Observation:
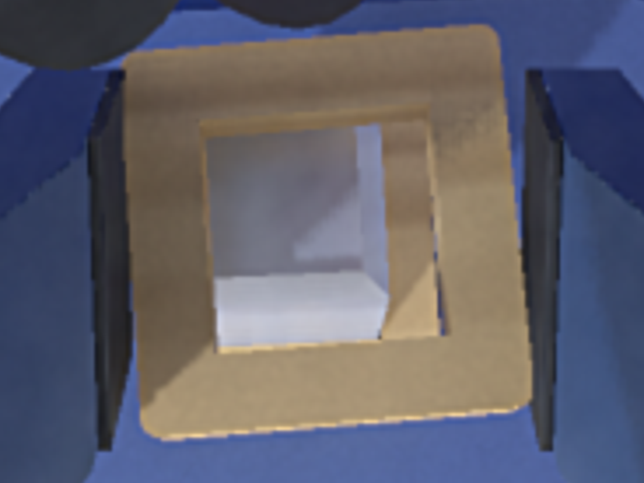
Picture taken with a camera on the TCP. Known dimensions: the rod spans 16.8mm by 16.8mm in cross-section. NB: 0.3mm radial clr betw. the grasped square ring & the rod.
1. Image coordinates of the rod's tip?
[277, 193]
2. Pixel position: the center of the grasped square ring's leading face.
[323, 239]
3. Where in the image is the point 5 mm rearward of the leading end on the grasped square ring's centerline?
[323, 231]
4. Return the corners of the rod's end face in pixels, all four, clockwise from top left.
[193, 117], [354, 109], [363, 270], [198, 279]
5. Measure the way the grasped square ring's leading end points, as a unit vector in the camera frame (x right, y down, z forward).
[0.00, 0.21, 0.98]
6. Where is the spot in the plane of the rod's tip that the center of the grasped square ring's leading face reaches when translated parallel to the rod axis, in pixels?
[323, 239]
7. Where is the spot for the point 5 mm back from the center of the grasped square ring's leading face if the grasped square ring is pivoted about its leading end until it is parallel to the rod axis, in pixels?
[323, 230]
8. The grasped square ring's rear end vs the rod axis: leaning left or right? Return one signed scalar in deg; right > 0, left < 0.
0
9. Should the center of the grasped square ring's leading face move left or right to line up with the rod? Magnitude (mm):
3.6 mm left
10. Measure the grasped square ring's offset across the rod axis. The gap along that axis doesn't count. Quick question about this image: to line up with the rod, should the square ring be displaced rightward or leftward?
It should be displaced leftward.
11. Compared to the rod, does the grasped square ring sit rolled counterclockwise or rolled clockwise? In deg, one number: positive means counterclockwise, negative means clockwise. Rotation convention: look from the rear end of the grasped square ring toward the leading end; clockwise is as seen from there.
2
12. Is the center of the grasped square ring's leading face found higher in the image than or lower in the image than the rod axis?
Lower
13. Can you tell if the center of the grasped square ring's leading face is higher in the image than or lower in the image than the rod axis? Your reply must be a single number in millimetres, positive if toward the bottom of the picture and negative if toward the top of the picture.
3.6
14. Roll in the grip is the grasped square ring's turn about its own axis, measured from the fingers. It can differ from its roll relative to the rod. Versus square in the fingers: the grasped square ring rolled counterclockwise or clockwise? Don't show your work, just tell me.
Counterclockwise
